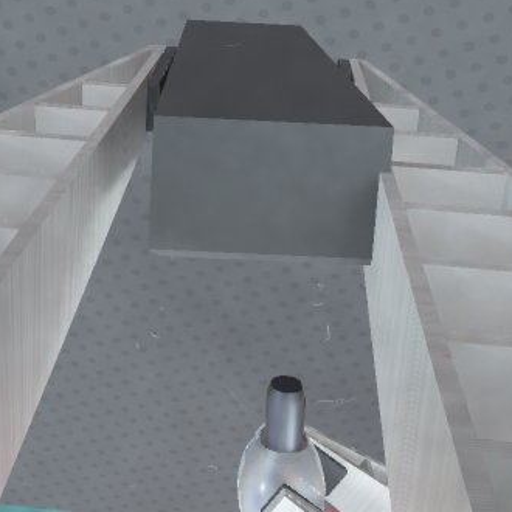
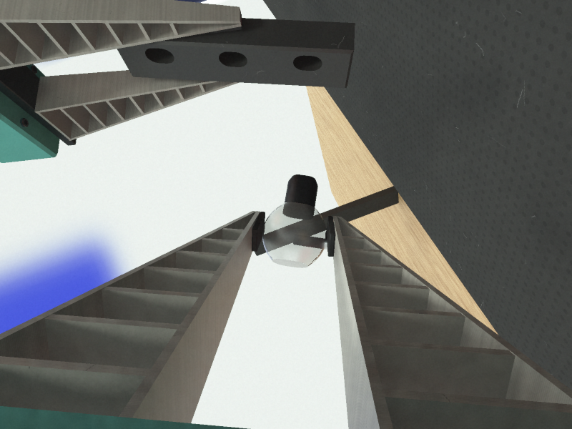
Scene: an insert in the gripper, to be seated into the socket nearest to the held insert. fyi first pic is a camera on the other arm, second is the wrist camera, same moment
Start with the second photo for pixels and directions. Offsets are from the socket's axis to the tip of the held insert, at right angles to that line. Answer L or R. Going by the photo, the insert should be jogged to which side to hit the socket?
L
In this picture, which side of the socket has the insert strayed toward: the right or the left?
It has strayed toward the right.
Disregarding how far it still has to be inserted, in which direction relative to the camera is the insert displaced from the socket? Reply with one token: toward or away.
toward
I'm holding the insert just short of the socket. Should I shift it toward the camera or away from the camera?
I should shift it away from the camera.
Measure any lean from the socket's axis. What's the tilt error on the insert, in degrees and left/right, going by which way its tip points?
5° right
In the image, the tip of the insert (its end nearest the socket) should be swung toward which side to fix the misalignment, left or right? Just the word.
left
